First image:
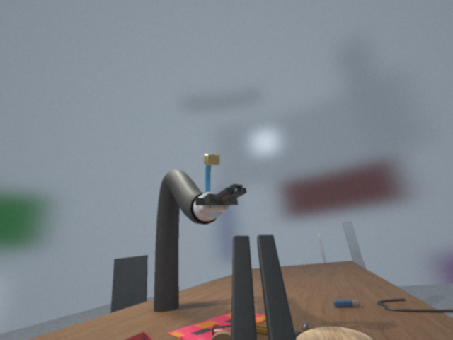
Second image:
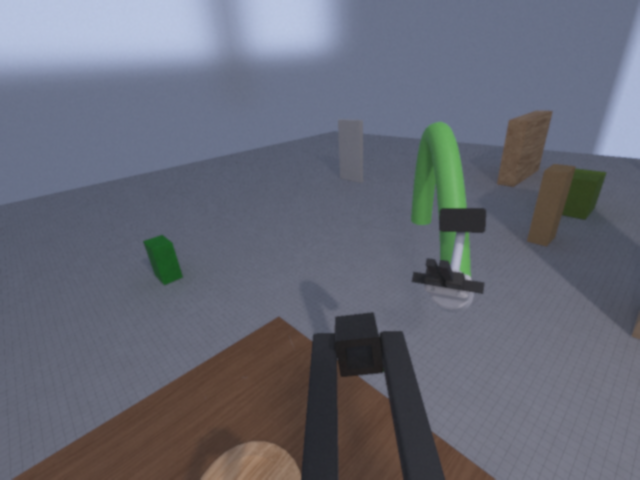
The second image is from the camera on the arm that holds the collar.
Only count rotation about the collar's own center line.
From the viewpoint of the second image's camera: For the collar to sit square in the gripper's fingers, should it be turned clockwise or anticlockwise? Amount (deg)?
clockwise, 5.3°
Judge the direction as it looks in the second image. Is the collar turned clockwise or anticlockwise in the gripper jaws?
anticlockwise
